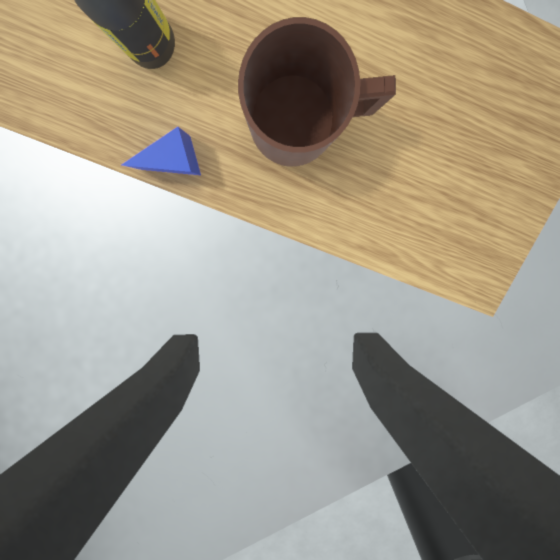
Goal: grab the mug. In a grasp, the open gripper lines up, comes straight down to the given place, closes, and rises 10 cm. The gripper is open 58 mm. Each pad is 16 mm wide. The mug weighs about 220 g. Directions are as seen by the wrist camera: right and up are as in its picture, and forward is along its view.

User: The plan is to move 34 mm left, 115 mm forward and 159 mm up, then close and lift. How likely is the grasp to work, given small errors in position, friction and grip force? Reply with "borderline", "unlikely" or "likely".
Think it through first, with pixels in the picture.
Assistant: Open fingertips: (190, 100) and (270, 100)
Their height above the table: 58 mm
Way in: clear.
The fingers overlap it by 32 mm from their tips.
Width at the pads: 3 mm
Once gripped, the pads press on it head-on.
Weight: about 220 g
Center of mass: (302, 108), 43 mm horizontally from the middle of where it's gripped
The pads can hold that.
Answer: likely

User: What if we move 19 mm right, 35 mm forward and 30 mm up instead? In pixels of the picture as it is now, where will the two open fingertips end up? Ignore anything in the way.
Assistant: (257, 275) and (377, 274)

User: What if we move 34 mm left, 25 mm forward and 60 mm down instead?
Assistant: (137, 474) and (265, 472)

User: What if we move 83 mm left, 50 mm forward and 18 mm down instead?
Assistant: (65, 367) and (175, 366)

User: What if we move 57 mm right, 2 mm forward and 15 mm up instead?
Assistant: (350, 312) and (501, 311)
